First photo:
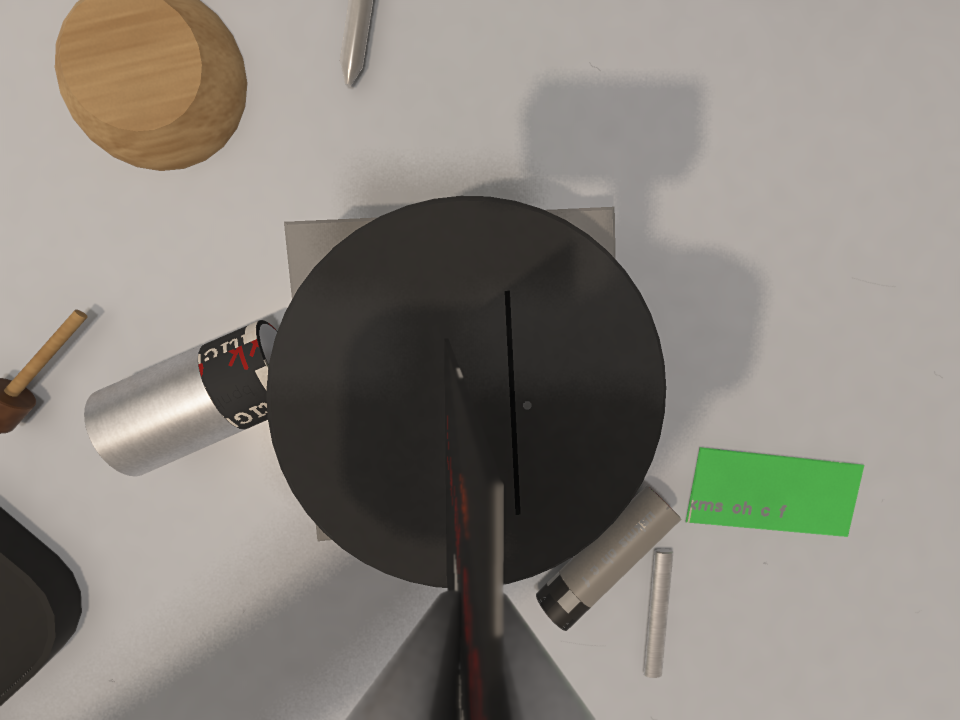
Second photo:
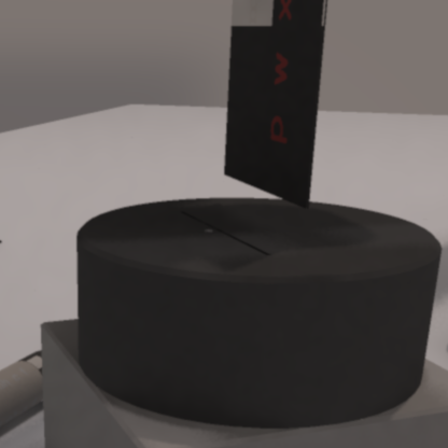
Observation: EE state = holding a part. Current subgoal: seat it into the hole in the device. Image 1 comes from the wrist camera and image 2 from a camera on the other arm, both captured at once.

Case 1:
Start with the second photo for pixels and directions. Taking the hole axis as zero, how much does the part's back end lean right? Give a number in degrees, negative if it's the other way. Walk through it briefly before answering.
Leading end at (262, 190)
30 mm back along its center line: (269, 75)
If it were straight, that would be at (269, 75)
The difference has a component of 0.0 px left
At about 3.86 px/mm, that's 0.0 / 3.86 = 0.0 mm
Its back end leans asin(0.0 / 30) = 0° that way
Answer: 0

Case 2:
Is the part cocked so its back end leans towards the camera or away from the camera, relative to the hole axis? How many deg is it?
0 degrees

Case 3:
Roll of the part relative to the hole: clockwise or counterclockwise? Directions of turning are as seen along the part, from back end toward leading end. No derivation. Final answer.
clockwise

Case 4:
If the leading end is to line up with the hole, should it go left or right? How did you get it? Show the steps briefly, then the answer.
Leading end at (262, 190), hole at (220, 231)
Gap along the axis ≈ 8.3 mm
Pushed straight in, it lands at (260, 220)
Its miss has a component of 38.8 px right
Scale that way ≈ 3.7 px/mm
Offset = 38.8 / 3.7 = 10.5 mm
Answer: left

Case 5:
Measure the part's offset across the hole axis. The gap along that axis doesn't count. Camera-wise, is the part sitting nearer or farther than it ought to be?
farther

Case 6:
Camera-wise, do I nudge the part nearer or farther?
nearer
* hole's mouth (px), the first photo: (512, 406)
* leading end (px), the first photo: (447, 459)
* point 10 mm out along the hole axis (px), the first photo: (519, 416)
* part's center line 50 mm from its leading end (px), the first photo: (461, 582)
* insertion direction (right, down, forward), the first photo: [-0.09, -0.14, 0.99]
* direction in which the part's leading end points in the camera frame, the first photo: [-0.09, -0.14, 0.99]
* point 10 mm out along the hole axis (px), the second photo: (222, 193)
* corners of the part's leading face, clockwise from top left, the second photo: (225, 175), (228, 175), (306, 207), (303, 208)
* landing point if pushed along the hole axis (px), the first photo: (446, 448)
